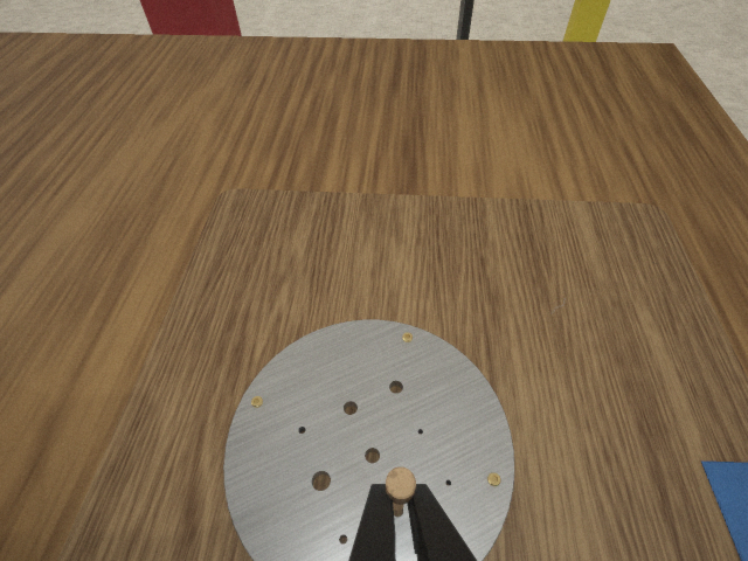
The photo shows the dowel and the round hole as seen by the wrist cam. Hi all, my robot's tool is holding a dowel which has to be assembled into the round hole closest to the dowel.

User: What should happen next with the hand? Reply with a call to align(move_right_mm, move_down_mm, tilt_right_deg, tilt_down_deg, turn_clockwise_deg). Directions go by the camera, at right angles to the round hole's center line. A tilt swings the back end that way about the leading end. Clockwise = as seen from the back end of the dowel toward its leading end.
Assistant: align(0.0, 0.0, 0, 0, 0)
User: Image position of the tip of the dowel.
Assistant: (398, 504)
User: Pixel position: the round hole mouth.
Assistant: (397, 510)
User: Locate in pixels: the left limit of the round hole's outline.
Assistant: (391, 510)
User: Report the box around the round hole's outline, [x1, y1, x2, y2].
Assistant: [391, 503, 403, 516]
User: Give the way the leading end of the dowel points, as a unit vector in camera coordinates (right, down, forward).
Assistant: [0.02, 0.62, 0.78]
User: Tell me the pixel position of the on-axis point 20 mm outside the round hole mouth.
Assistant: (399, 497)
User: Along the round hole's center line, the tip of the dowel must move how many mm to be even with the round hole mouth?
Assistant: Can't tell exactly from nearly end-on: roughly 1 to 21 mm. A side view would help.
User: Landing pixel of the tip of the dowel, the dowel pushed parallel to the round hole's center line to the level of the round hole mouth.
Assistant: (397, 510)
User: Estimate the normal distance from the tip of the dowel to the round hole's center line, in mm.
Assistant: 0 mm
